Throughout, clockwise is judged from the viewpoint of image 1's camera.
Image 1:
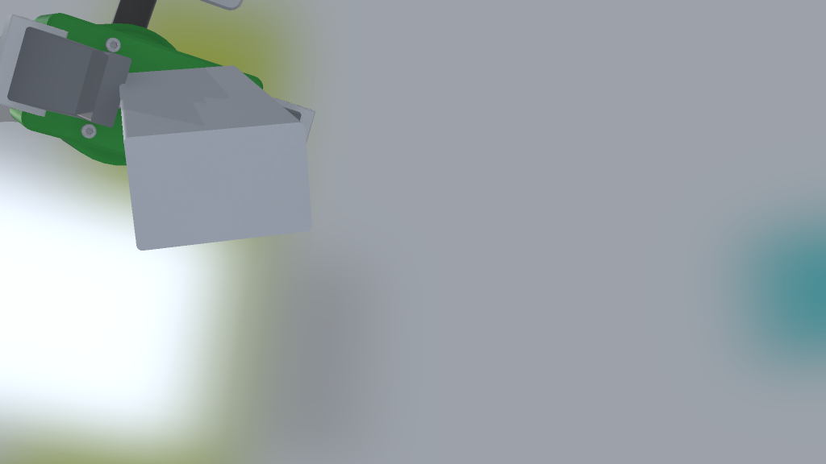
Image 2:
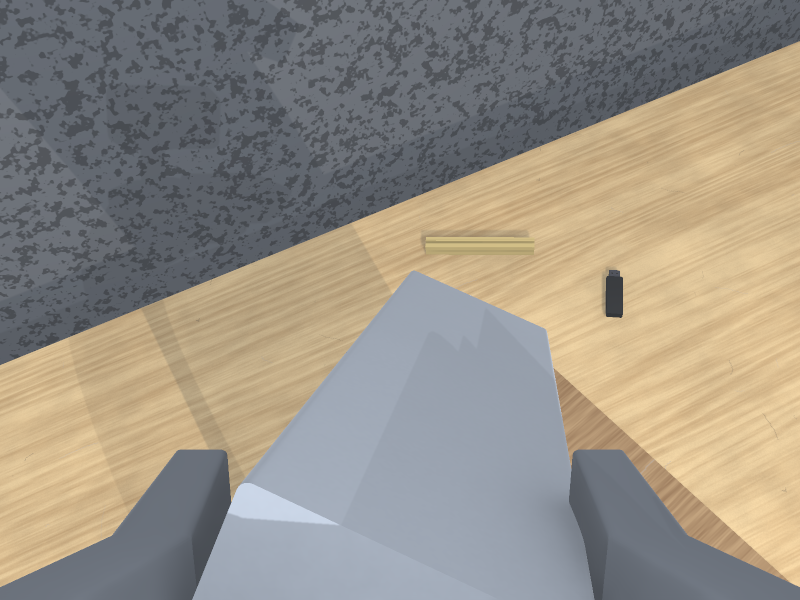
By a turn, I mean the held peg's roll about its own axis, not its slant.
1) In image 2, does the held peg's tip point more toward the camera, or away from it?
Away
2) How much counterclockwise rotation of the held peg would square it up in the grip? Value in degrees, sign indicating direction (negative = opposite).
-23
